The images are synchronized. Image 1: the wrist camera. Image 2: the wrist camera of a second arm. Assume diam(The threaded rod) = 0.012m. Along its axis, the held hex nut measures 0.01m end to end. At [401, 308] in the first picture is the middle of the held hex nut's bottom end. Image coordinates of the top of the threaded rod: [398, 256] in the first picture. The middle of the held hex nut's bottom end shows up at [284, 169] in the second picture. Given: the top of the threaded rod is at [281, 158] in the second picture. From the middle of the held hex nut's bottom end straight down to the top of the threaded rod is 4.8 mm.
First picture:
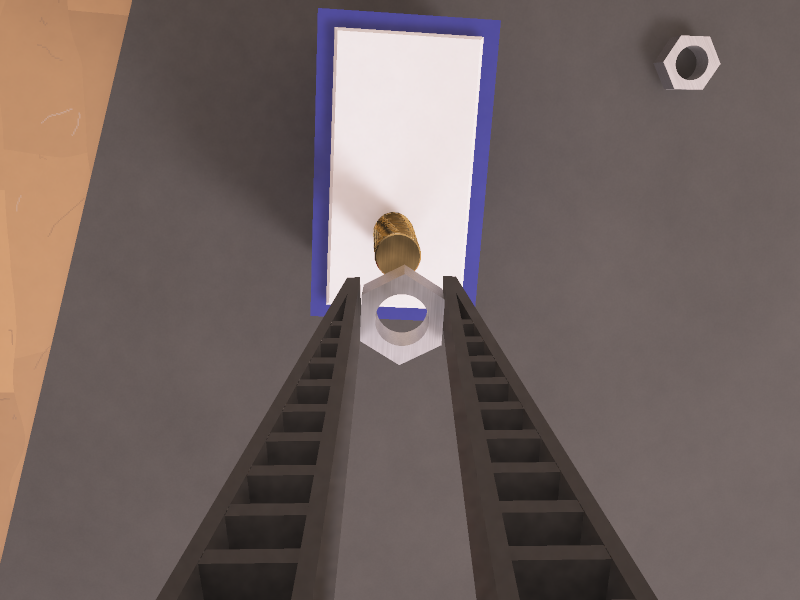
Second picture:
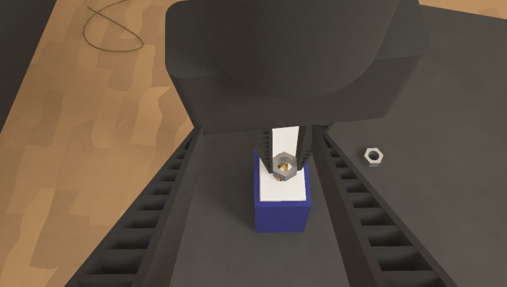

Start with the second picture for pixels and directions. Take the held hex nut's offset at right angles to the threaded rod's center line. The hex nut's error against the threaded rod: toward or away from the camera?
Toward
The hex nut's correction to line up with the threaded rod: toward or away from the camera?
Away
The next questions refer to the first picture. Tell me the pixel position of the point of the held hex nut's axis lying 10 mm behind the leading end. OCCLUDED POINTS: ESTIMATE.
[401, 320]
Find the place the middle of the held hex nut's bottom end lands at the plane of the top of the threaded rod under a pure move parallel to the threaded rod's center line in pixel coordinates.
[400, 302]
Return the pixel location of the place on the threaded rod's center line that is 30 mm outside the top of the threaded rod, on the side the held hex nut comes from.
[403, 287]
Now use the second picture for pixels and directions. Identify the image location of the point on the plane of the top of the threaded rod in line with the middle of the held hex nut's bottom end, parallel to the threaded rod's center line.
[284, 171]
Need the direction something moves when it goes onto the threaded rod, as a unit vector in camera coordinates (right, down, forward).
[0.01, 0.50, 0.87]
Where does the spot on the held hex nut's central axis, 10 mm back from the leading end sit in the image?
[284, 163]
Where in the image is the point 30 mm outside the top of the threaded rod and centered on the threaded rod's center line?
[283, 141]
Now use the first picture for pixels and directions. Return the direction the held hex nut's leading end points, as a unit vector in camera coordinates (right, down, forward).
[0.00, -0.27, 0.96]
